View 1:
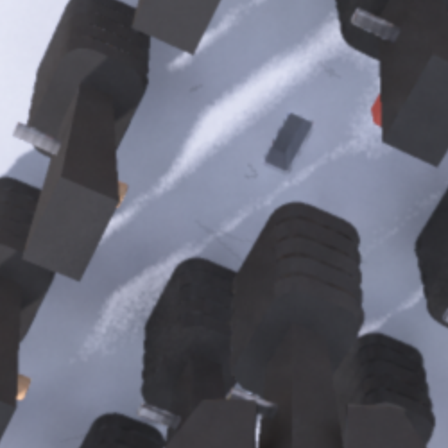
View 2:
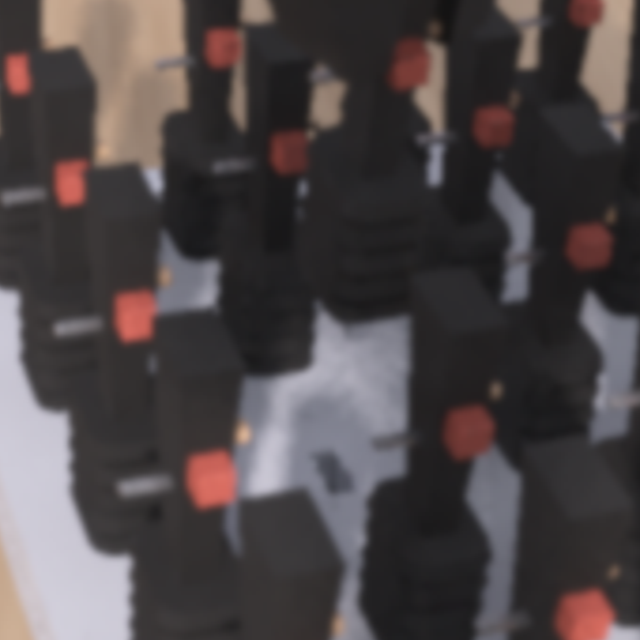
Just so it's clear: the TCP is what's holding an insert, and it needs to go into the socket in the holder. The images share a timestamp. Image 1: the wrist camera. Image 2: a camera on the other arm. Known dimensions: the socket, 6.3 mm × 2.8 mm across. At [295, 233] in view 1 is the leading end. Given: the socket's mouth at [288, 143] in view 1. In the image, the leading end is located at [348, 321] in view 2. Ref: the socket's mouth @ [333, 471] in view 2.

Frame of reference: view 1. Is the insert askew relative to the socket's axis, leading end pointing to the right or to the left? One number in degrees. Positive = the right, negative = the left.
3
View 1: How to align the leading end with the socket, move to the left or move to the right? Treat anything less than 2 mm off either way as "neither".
neither
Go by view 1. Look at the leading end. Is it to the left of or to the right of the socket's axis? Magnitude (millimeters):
left, 0.2 mm
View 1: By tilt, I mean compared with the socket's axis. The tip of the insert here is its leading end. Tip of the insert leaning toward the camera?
Yes
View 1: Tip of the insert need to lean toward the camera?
No
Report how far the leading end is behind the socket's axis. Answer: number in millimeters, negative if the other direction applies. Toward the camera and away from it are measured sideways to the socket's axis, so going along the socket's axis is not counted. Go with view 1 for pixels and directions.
0.3
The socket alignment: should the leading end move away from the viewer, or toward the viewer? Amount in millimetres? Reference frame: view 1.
toward, 0.3 mm
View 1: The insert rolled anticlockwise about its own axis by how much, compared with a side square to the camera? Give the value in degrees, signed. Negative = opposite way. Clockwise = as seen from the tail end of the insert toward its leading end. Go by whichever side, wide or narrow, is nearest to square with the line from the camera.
-27
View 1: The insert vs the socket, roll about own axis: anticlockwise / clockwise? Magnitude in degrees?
0°
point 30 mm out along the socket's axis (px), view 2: [355, 226]
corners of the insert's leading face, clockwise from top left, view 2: [327, 303], [349, 300], [370, 339], [347, 343]
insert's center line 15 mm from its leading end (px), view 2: [365, 197]
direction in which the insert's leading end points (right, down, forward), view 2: [-0.04, 0.69, 0.72]
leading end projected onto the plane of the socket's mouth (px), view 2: [334, 473]
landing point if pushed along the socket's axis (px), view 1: [286, 146]
